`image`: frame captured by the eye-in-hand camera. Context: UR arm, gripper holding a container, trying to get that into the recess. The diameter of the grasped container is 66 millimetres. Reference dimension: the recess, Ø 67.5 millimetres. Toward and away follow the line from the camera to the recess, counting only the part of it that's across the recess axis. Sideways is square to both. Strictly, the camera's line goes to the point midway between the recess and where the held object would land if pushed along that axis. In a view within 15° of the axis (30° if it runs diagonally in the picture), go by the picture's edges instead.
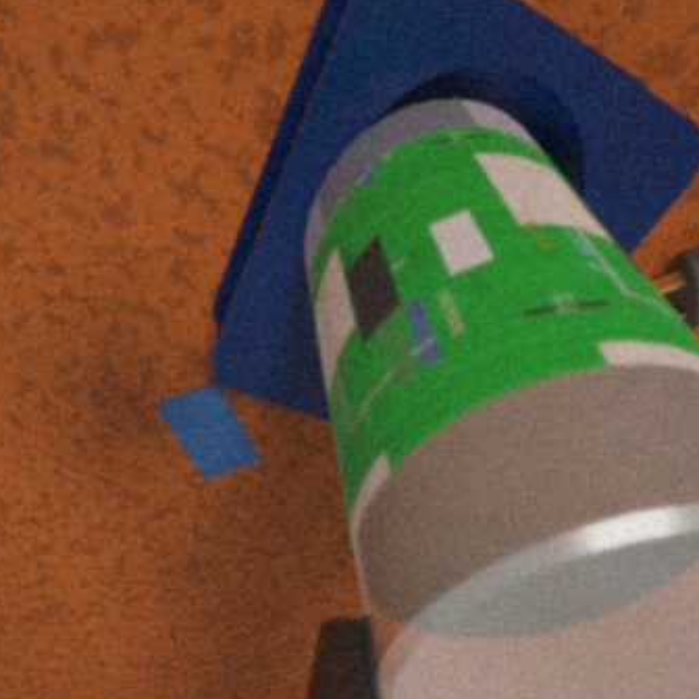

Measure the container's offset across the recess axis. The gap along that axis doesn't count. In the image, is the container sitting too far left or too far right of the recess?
Left
